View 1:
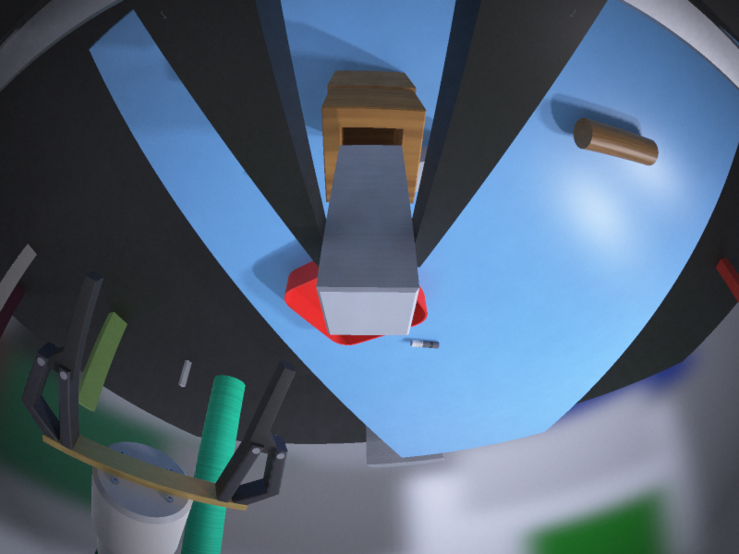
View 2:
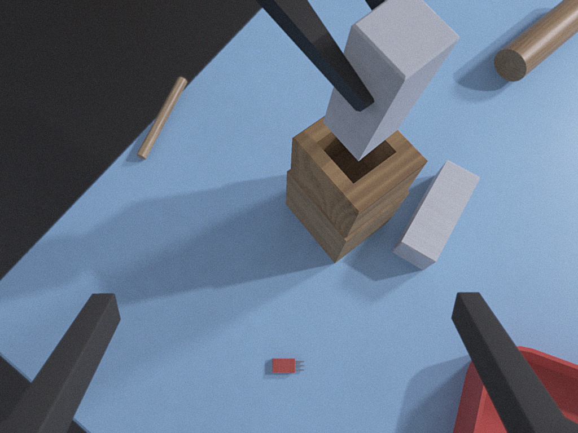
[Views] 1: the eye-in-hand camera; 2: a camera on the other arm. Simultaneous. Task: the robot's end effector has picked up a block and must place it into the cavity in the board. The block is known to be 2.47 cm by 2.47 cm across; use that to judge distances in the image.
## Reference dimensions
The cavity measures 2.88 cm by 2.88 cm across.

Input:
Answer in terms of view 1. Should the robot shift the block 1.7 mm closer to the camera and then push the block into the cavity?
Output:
No. That move goes the wrong way. Tilt the block's back end 2.1° right and 5.3° closer to the camera, pivoting on its tip. Twist it 2.3° clockwise, as seen from its back end. Move the block 1.7 mm farther from the camera. Then push it straight in.
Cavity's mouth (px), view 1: (370, 155)
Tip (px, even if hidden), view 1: (370, 169)
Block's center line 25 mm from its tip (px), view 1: (370, 206)
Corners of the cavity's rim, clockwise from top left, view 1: (339, 127), (403, 128), (398, 182), (340, 181)
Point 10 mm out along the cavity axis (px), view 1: (371, 164)
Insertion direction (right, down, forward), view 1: [-0.02, -0.74, 0.68]
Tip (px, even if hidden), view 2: (359, 126)
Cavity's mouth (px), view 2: (356, 147)
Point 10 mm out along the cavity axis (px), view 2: (359, 137)
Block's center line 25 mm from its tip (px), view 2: (372, 100)
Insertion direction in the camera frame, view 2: [-0.02, 0.32, 0.95]
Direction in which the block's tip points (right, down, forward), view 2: [-0.05, 0.23, 0.97]
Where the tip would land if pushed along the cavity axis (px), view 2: (353, 145)
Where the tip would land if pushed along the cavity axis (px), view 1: (370, 152)

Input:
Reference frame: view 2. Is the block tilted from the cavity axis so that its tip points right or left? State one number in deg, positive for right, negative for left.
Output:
-3.7
